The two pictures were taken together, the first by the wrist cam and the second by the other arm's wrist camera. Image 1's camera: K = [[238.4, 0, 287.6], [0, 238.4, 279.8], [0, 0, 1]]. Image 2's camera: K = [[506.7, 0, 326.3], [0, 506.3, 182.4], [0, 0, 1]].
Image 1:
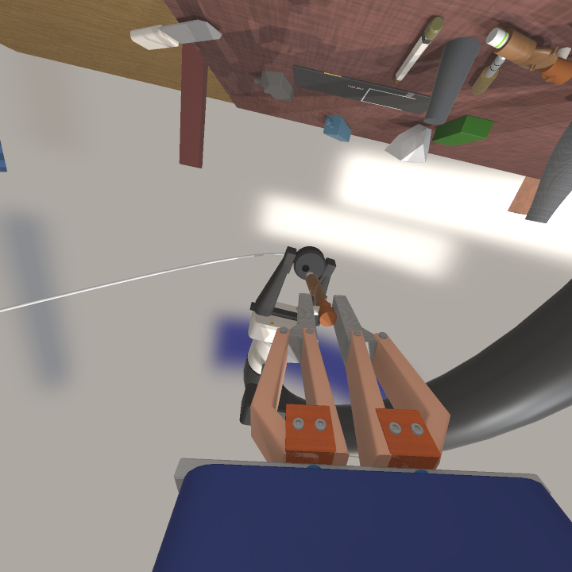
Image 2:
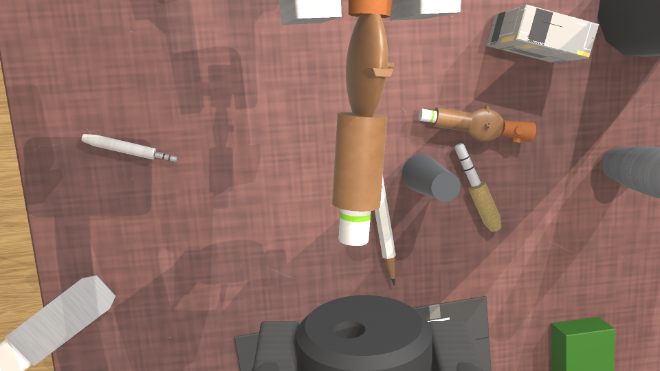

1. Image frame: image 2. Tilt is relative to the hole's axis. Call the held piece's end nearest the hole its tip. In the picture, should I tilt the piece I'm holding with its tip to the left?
No
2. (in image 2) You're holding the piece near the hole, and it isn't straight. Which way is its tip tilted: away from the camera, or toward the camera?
toward
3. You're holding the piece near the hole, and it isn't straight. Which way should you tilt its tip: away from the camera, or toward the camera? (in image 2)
away
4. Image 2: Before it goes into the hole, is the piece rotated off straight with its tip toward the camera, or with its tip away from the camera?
It's rotated with its tip toward the camera.
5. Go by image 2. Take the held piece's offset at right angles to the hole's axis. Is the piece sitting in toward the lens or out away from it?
out
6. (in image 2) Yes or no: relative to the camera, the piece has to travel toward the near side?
Yes
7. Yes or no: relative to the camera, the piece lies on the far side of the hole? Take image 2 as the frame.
Yes
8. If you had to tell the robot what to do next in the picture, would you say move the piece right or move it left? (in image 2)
I'd say move it left.
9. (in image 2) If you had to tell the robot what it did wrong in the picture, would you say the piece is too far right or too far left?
I'd say it's too far right.
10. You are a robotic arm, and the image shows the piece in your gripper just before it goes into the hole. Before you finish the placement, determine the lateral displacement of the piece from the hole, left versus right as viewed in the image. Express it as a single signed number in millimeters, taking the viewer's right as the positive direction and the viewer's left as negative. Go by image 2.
+2.0 mm
